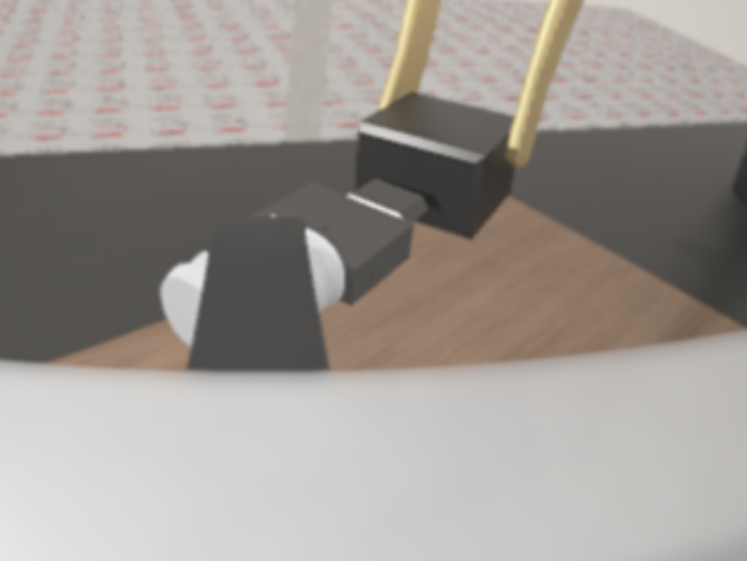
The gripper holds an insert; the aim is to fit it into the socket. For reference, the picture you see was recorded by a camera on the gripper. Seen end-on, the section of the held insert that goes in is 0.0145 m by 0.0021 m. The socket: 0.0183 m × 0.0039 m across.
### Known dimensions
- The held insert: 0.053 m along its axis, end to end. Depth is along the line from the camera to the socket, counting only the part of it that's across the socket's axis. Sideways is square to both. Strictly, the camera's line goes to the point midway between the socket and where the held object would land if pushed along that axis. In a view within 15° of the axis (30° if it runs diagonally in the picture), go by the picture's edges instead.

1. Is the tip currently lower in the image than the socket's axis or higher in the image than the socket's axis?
Higher

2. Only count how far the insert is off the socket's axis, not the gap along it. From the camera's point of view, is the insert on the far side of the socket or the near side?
The near side

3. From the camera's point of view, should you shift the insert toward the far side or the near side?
The far side

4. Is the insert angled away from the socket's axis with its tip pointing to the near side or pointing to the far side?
Near side

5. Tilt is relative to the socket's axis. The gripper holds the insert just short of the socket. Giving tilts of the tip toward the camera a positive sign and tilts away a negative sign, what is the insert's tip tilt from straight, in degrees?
+4.0°

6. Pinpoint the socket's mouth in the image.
[407, 195]

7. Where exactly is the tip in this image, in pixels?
[398, 191]

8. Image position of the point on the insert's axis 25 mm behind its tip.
[321, 245]

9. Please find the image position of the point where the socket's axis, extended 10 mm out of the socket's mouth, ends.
[384, 214]

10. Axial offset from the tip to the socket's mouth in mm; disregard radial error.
6.2 mm

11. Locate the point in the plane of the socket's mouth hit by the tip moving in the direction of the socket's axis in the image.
[412, 180]

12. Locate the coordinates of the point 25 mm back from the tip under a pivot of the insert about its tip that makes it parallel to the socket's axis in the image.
[330, 245]
